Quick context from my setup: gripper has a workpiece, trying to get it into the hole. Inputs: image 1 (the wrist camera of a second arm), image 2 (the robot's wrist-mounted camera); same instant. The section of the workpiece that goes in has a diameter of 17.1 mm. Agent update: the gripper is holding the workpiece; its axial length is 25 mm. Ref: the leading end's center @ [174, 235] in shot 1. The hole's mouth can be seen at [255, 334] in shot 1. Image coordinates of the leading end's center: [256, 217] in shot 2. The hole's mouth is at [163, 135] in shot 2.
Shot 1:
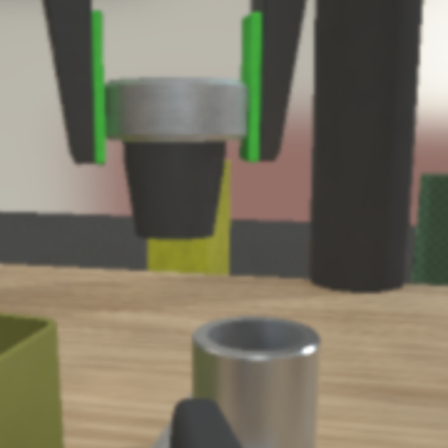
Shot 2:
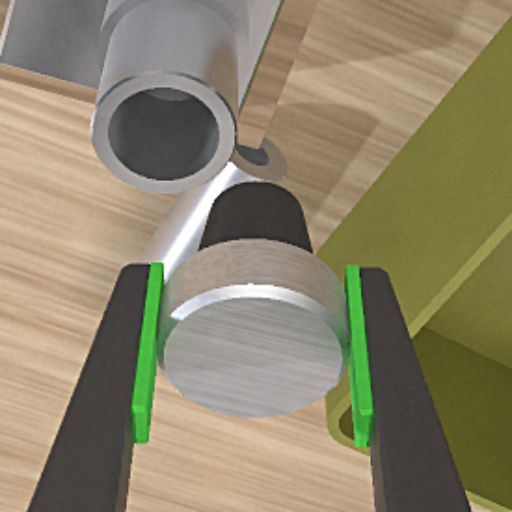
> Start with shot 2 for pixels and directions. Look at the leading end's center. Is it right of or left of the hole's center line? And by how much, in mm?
Right, 14.5 mm

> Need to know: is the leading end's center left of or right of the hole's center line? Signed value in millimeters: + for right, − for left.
14.5

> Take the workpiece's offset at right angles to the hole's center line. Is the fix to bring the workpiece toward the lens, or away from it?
Toward the lens, 0.6 mm.

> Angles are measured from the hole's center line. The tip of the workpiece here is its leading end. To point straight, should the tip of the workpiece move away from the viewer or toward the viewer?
away

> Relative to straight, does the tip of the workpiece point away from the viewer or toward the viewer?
toward
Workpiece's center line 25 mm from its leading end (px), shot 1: [174, 83]
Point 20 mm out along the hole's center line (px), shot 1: [258, 224]
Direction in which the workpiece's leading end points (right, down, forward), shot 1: [0.00, 0.97, 0.23]
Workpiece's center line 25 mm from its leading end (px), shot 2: [252, 358]
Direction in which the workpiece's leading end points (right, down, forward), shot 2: [0.01, -0.53, 0.85]
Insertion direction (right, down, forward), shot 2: [-0.01, -0.45, 0.89]
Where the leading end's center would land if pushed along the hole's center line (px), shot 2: [255, 142]
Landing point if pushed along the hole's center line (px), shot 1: [175, 338]

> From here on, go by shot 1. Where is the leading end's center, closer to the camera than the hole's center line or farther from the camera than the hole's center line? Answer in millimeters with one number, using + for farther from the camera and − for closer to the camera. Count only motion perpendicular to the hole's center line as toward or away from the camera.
-2.2

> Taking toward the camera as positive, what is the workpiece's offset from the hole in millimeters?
2.2 mm

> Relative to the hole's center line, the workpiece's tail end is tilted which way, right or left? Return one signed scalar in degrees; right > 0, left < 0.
0
